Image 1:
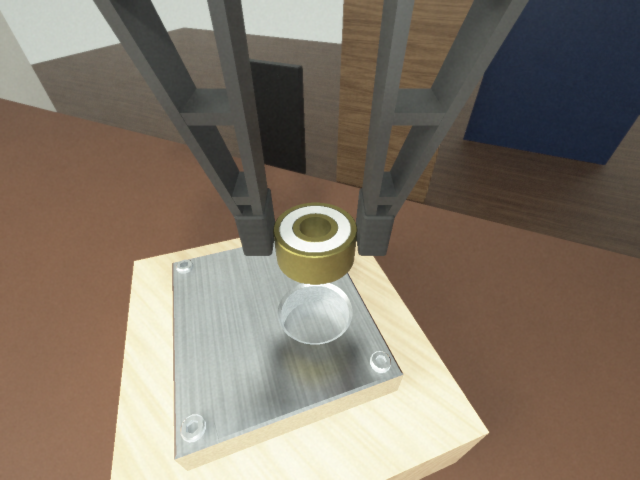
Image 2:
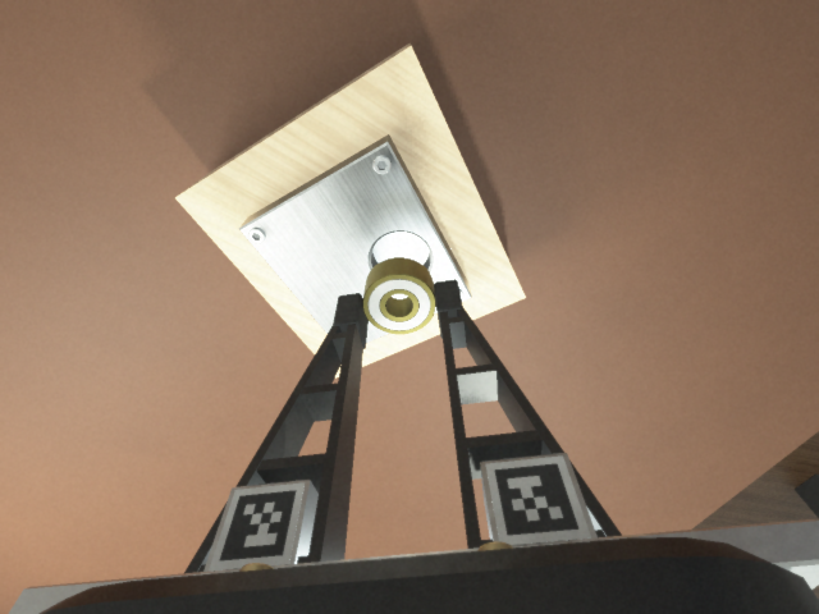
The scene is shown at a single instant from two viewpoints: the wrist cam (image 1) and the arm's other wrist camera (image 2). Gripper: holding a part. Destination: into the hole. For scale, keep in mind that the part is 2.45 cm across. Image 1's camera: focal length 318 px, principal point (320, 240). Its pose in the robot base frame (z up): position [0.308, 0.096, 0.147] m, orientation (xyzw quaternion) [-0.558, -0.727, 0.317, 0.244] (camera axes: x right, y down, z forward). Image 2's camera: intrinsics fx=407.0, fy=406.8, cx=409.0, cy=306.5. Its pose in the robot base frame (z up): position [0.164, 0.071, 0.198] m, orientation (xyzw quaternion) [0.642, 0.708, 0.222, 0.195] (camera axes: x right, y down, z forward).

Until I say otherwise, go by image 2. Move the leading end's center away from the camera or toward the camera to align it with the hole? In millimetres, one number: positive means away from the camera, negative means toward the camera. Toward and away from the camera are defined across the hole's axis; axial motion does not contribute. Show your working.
Image 2: leading end at (399, 287), hole at (400, 261)
Image 1: leading end at (315, 254), hole at (315, 310)
Let g be the gap along the axis, d the offset away from image 2's camera, and s the offset to the right in image 2
s ≈ -0.2 mm
In image 2 it looks 9.5 mm out along the axis: 0.47 g + 0.88 d = 9.5
In image 1 it looks 17.1 mm out along the axis: 0.57 g - 0.8 d - 0.18 s = 17.1
Solving: g = 25.8 mm, d = -3.0 mm
So: 3.0
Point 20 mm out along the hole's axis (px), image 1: (314, 273)
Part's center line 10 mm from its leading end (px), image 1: (315, 230)
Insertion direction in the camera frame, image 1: [0.00, 0.73, 0.68]
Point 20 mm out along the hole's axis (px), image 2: (400, 286)
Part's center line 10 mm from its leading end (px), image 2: (399, 303)
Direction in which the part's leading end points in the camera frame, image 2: [-0.01, -0.56, 0.83]
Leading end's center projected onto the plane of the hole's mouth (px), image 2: (400, 254)
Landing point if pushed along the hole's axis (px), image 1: (316, 303)
